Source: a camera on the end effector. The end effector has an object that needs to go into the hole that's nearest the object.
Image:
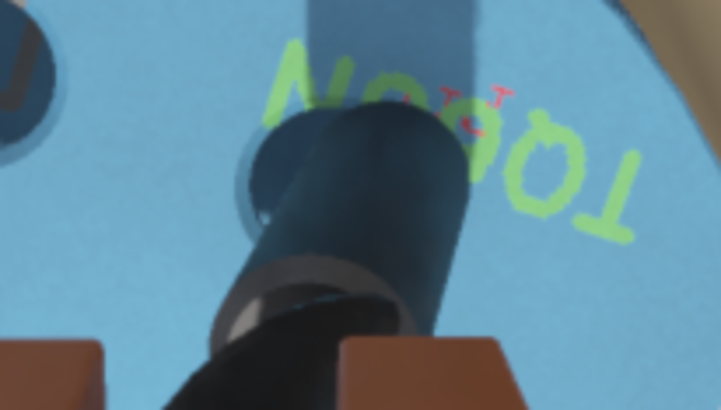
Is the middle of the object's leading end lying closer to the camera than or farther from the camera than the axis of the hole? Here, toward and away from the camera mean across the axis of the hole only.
Closer
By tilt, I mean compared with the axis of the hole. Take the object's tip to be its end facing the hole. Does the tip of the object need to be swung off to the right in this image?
No.
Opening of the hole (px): (331, 190)
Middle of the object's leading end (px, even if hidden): (390, 177)
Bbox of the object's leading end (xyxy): [325, 112, 456, 240]
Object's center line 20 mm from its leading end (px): (358, 254)
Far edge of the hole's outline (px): (331, 269)
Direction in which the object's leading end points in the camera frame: [0.11, -0.30, 0.95]
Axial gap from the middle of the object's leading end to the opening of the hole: 0.17 cm
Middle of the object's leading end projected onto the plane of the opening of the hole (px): (390, 171)
